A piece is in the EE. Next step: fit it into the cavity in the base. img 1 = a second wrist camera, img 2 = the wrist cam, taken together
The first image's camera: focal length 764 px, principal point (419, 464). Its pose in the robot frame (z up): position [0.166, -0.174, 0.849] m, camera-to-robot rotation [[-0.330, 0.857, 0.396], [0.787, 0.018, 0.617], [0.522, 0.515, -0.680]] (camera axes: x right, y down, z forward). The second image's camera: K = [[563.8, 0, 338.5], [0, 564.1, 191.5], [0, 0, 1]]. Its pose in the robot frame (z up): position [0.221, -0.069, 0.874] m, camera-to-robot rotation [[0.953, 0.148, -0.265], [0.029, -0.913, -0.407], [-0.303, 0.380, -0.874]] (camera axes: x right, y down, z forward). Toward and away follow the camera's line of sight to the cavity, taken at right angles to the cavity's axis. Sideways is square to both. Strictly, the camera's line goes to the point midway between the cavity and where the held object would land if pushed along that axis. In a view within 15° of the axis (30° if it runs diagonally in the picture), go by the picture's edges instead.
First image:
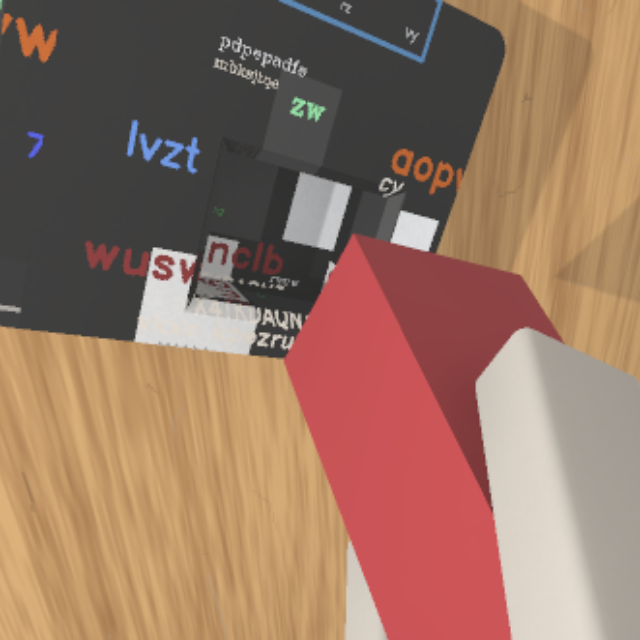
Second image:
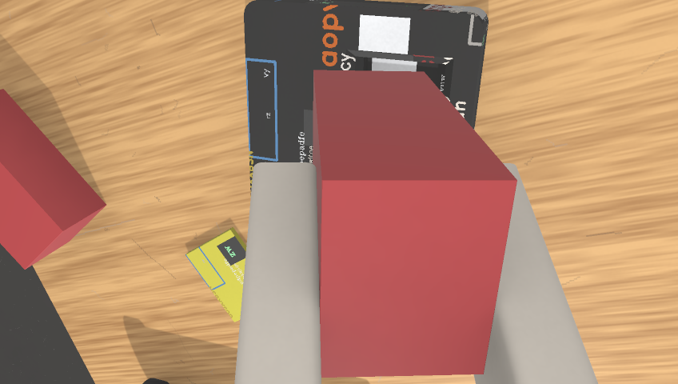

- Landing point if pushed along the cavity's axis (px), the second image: (394, 105)
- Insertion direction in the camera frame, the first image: [-0.52, -0.51, 0.68]
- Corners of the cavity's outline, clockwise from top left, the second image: (353, 57), (444, 65), (433, 178), (349, 166)
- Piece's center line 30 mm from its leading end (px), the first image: (487, 481)
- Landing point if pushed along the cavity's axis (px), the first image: (318, 252)
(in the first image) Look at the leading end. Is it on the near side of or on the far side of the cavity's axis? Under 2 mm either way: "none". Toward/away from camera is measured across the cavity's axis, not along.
Far side
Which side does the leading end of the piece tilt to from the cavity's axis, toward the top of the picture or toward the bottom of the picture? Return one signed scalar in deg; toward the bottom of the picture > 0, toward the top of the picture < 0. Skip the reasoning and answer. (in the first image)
-20
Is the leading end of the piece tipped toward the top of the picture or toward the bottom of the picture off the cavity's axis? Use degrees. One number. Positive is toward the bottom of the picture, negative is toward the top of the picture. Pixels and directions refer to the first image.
-20
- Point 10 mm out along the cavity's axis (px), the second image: (385, 129)
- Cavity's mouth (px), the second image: (394, 119)
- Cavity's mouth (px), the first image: (299, 249)
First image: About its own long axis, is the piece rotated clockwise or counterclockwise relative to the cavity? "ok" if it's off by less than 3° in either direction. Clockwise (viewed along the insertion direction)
ok
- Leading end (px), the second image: (365, 138)
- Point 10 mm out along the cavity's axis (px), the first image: (325, 269)
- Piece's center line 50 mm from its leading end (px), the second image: (402, 261)
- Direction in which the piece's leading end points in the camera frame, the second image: [-0.06, -0.42, 0.91]
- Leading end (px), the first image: (403, 316)
